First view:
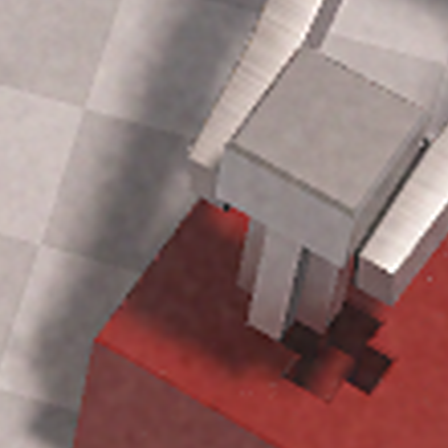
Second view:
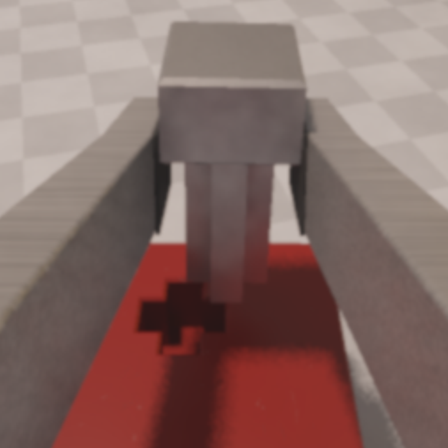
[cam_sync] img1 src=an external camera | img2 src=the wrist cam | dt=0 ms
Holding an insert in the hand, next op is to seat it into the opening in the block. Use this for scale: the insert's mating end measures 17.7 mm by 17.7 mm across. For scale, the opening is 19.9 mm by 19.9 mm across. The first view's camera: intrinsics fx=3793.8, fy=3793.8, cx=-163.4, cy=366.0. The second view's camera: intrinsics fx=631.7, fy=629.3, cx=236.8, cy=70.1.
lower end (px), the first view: [288, 297]
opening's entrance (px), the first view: [334, 347]
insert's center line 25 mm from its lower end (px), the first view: [305, 225]
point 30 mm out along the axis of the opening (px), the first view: [360, 262]
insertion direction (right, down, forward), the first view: [-0.04, 0.49, 0.87]
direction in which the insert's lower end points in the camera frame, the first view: [-0.01, 0.48, 0.88]
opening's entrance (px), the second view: [182, 314]
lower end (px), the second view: [226, 272]
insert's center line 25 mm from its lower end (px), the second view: [228, 184]
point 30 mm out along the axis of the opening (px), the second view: [177, 216]
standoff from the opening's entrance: 11.2 mm
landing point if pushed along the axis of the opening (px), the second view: [226, 306]
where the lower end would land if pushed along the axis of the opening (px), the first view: [279, 328]
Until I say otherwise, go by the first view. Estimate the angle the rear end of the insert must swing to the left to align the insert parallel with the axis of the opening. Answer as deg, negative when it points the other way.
-1
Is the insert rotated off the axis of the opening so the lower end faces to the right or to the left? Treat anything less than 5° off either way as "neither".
neither
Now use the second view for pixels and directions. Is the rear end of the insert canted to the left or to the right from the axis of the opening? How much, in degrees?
1° right
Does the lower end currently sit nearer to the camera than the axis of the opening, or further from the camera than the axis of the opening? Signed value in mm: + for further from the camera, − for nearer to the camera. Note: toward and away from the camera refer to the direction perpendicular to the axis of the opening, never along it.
1.7
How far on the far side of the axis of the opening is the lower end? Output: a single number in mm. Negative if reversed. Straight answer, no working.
1.7
